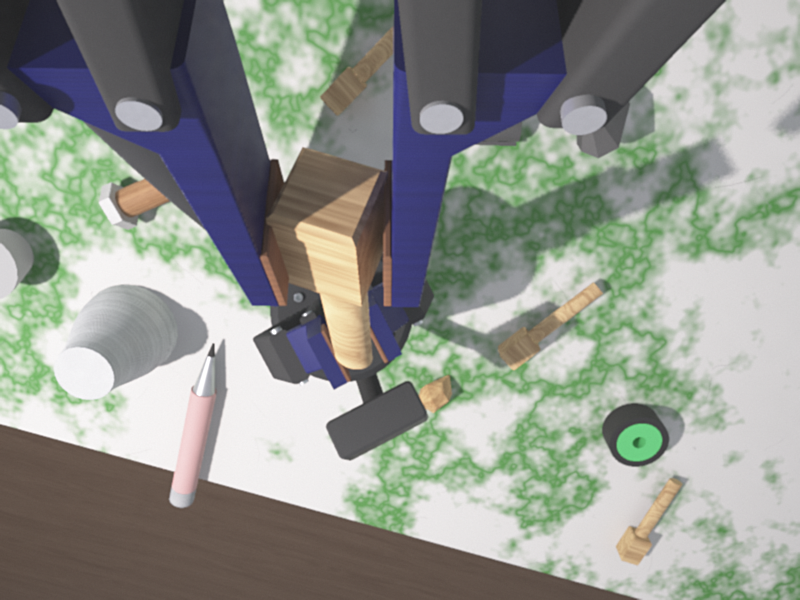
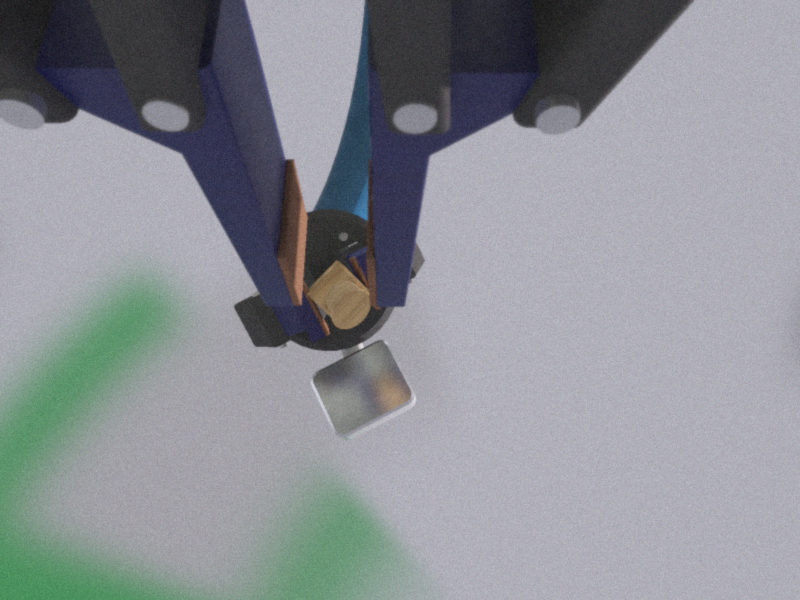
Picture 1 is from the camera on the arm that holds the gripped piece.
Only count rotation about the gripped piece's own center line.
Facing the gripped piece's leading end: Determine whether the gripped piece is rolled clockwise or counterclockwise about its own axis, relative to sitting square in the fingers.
counterclockwise
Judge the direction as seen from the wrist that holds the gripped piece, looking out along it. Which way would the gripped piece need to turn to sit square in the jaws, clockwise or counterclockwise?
counterclockwise
